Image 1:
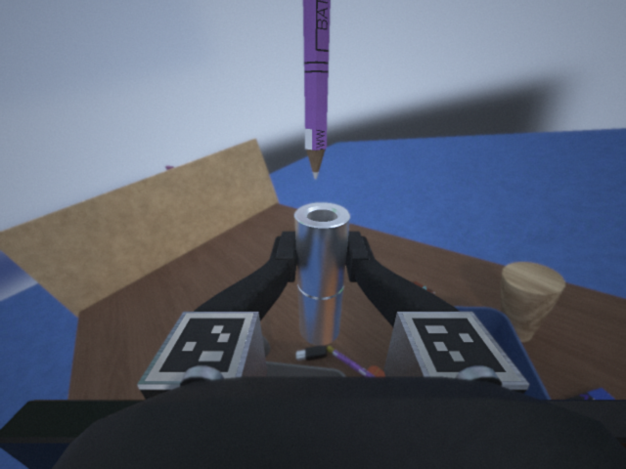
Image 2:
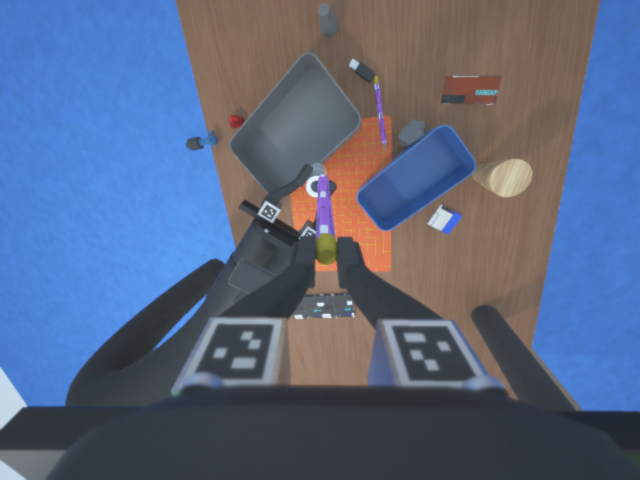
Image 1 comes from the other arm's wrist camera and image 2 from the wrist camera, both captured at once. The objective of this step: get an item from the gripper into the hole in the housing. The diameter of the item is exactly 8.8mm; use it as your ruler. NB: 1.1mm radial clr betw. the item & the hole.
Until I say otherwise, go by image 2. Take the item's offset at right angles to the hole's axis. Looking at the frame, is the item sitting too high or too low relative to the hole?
Too high
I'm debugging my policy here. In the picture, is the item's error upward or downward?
Upward
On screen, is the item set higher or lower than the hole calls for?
higher
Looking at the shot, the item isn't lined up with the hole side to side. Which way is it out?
Right
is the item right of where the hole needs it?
yes
